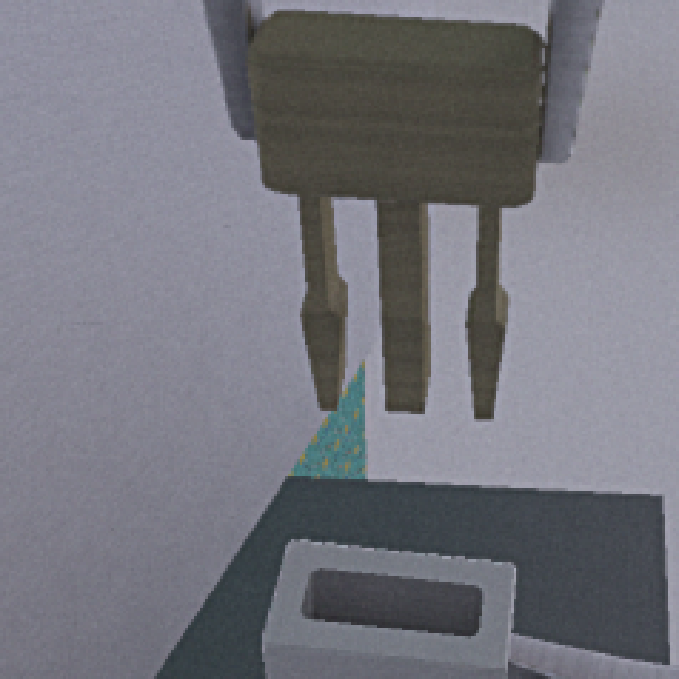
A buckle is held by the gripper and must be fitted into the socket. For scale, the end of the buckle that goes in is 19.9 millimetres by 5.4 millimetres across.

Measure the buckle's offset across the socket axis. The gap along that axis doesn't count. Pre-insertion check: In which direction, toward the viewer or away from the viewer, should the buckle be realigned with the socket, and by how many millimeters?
Toward the viewer, 3.8 mm
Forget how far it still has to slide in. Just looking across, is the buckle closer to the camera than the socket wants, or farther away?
farther away
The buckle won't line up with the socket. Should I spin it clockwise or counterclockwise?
Spin it 2° clockwise.
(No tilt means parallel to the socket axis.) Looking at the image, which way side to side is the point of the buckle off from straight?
Right
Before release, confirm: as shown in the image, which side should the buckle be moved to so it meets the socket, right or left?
Left
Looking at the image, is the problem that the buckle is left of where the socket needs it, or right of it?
It's right of it.
